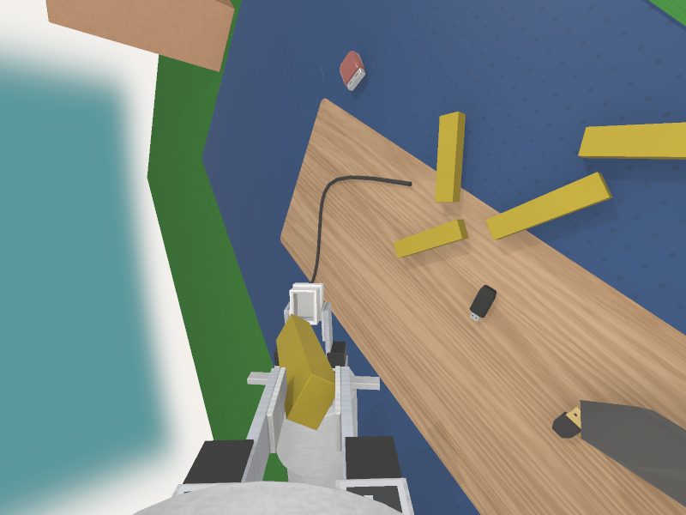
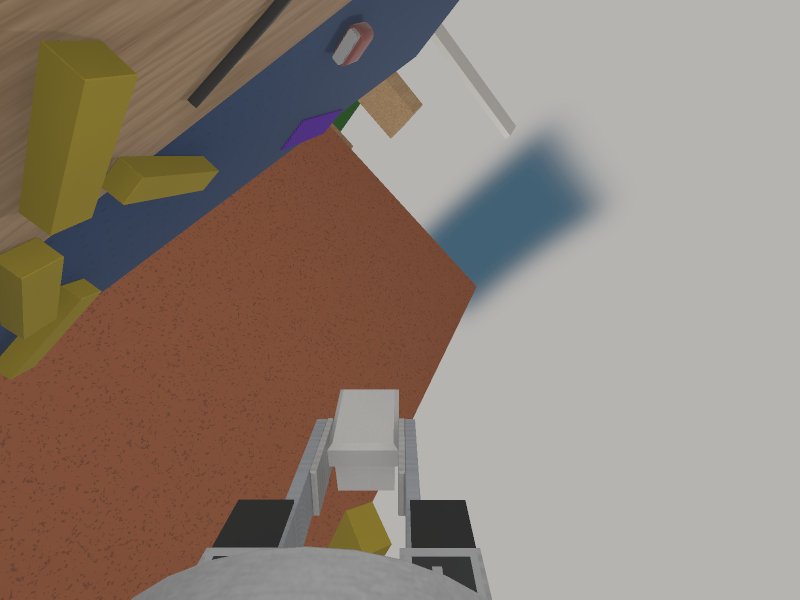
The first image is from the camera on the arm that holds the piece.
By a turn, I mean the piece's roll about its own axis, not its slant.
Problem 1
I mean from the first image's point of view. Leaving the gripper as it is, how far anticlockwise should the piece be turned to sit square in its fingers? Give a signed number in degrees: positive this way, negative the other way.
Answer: 32
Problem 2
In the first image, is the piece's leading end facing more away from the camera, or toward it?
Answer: away
